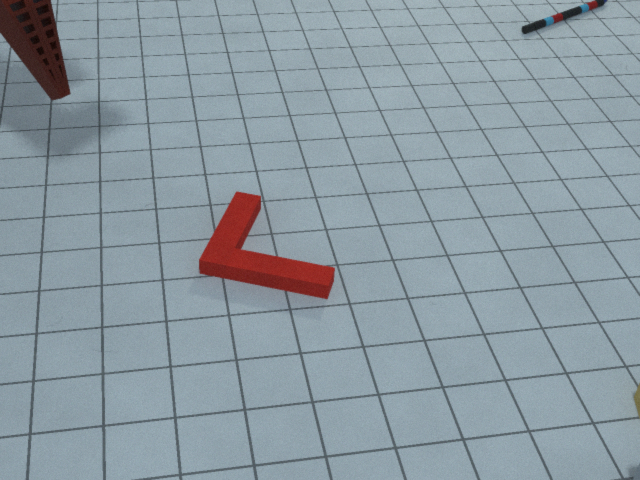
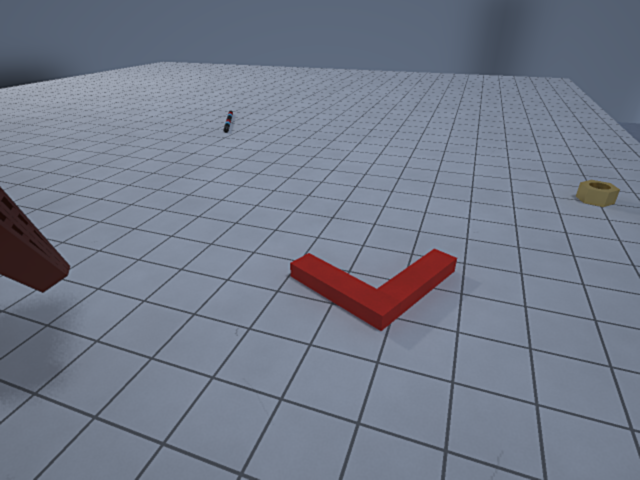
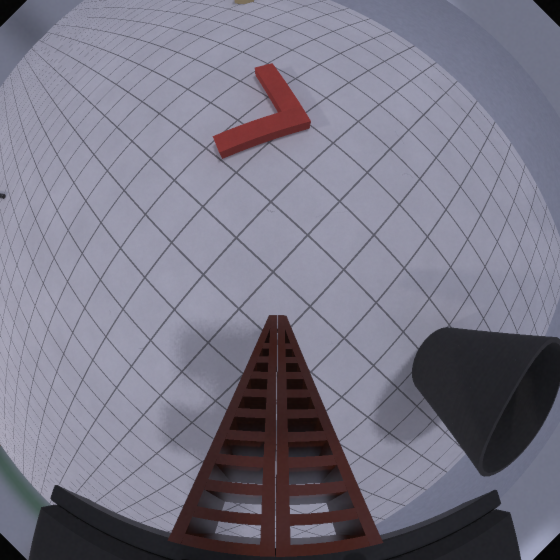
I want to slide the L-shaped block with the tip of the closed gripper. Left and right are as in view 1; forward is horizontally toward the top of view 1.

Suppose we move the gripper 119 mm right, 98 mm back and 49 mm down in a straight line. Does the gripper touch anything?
Yes.
